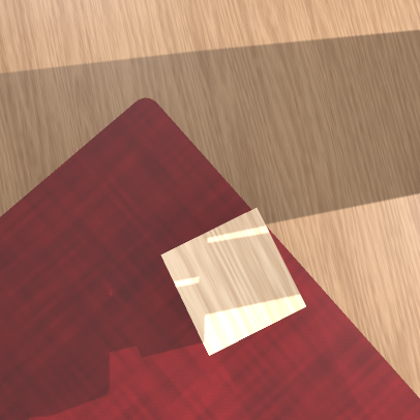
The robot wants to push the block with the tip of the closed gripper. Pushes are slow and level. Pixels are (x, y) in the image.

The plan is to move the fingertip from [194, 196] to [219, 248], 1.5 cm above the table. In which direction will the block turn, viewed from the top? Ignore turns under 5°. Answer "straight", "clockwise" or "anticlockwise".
straight

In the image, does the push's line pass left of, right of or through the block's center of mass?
Through it

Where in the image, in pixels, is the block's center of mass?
[233, 277]

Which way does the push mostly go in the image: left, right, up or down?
down
